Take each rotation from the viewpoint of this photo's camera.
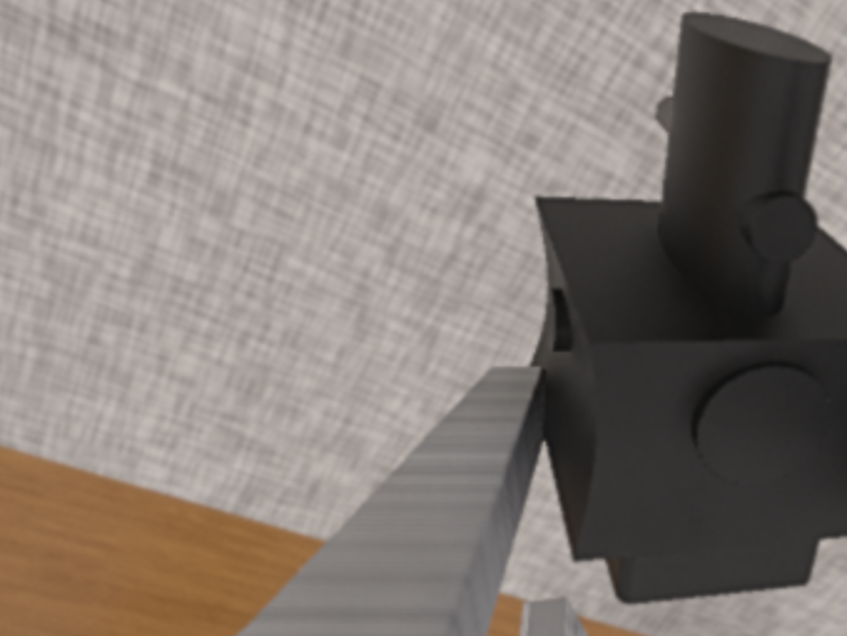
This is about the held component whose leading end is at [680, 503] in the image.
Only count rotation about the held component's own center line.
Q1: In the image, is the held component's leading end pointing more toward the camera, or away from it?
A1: away
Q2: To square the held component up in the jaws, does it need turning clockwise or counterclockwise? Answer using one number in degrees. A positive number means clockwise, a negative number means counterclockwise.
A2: 17
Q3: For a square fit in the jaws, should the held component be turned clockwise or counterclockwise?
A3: clockwise
